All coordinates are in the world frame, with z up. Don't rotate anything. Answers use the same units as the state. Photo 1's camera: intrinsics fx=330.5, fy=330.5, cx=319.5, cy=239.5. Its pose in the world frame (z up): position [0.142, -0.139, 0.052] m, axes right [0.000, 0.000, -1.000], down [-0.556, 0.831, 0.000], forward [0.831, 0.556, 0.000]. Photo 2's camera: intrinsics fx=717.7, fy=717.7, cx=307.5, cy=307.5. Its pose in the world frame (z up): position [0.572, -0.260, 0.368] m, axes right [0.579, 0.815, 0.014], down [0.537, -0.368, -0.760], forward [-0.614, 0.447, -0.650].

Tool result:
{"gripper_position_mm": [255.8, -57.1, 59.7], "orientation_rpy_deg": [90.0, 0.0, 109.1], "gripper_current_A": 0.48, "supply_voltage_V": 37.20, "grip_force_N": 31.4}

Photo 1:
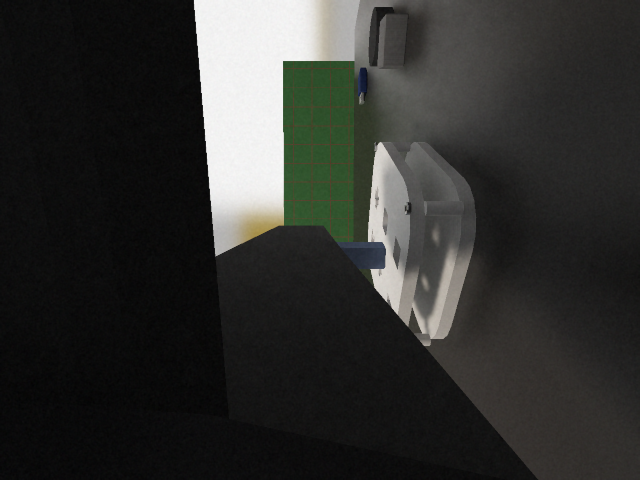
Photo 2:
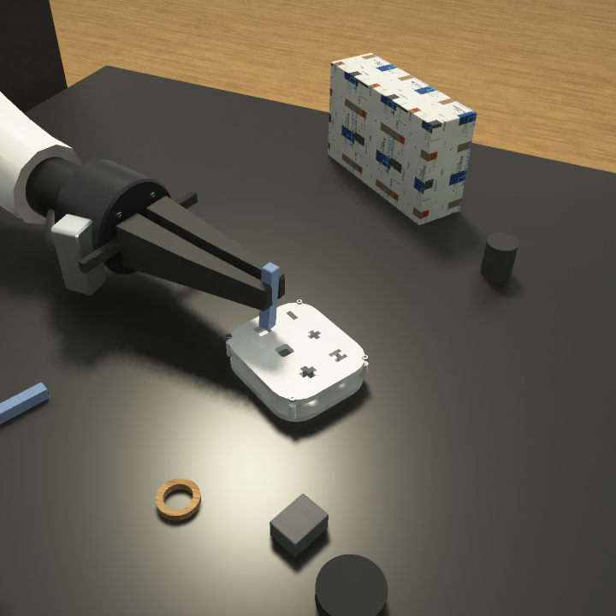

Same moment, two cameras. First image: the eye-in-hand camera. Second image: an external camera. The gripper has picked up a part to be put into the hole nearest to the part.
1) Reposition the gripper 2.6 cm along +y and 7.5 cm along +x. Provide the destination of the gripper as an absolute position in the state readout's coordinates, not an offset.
[330.8, -31.1, 59.7]
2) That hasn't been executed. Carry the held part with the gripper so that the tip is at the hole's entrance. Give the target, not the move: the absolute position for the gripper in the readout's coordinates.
[253.7, -59.7, 55.6]
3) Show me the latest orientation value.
[90.0, 0.0, 109.1]
